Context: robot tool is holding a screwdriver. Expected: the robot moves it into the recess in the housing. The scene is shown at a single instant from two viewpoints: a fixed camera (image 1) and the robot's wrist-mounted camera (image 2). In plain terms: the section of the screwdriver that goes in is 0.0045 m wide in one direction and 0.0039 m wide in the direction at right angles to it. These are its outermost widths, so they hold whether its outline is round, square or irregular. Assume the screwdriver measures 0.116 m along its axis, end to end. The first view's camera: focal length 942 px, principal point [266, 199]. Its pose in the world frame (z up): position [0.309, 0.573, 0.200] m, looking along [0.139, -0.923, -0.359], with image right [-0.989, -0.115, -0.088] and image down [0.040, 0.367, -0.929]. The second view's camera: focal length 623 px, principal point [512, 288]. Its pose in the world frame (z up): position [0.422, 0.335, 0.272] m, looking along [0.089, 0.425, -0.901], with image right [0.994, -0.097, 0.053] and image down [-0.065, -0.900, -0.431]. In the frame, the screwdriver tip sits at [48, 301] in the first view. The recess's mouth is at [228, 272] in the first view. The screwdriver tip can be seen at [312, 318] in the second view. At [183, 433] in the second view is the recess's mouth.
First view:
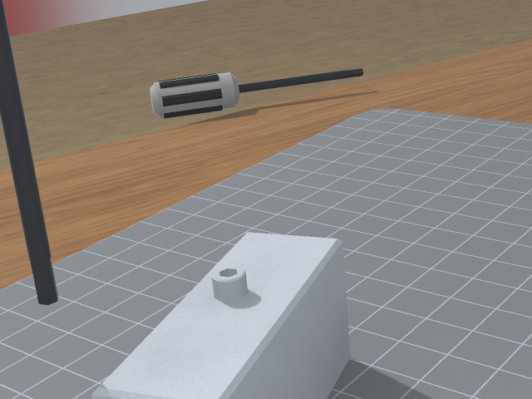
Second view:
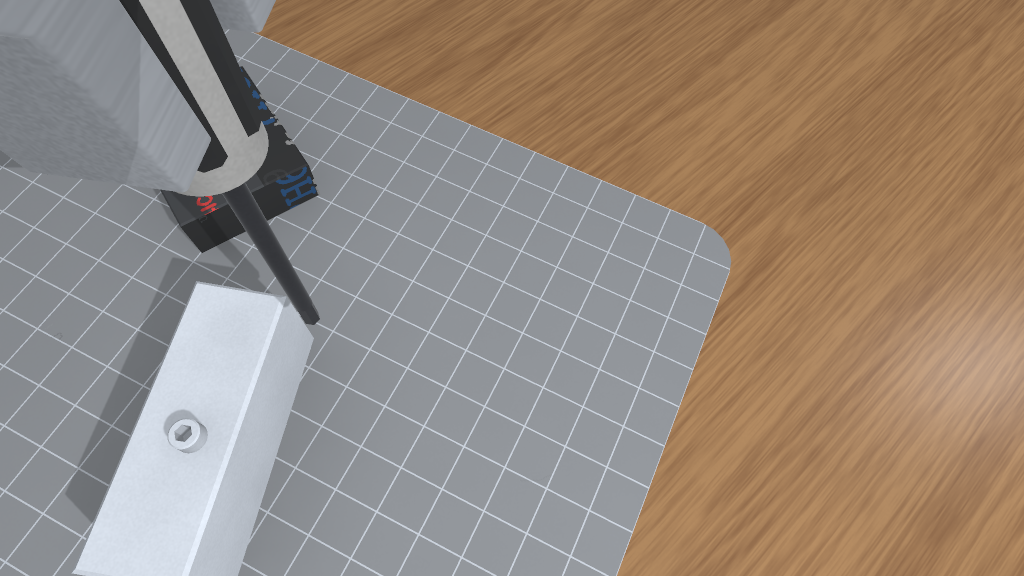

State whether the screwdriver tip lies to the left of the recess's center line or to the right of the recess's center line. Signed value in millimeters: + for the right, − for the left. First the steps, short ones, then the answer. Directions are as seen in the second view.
Leading end at [312, 318], recess at [183, 433]
Gap along the axis ≈ 7.4 mm
Pushed straight in, it lands at [318, 328]
Its miss has a component of 115.3 px to the right
Scale that way ≈ 3.77 px/mm
Offset = 115.3 / 3.77 = 30.6 mm
=> 30.6
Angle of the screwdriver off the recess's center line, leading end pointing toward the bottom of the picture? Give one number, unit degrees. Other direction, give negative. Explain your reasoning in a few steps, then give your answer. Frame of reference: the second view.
Leading end at [312, 318]
50 mm back along its center line: [253, 221]
If it were straight, that would be at [252, 220]
The difference has a component of 0.8 px toward the bottom of the picture
At about 4.41 px/mm, that's 0.8 / 4.41 = 0.2 mm
Its back end leans asin(0.2 / 50) = 0° that way
=> 0
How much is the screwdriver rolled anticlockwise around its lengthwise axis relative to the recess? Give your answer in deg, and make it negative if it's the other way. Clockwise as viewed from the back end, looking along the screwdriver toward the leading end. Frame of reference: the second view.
0
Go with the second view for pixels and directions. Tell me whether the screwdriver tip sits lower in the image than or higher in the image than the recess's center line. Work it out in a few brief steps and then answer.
Leading end at [312, 318], recess at [183, 433]
Gap along the axis ≈ 7.4 mm
Pushed straight in, it lands at [318, 328]
Its miss has a component of 108.1 px toward the top of the picture
Scale that way ≈ 3.63 px/mm
Offset = 108.1 / 3.63 = 29.8 mm
=> Higher
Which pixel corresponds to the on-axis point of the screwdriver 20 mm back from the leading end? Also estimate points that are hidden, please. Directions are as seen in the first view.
[31, 212]
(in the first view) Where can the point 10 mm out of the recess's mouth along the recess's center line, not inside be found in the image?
[223, 233]
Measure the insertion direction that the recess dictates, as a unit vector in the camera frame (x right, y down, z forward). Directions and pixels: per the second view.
[-0.05, 0.43, 0.90]
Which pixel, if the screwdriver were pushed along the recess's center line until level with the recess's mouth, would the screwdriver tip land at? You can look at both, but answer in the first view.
[54, 332]
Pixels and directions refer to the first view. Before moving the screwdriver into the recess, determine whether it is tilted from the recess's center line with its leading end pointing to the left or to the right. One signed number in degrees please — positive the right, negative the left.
0
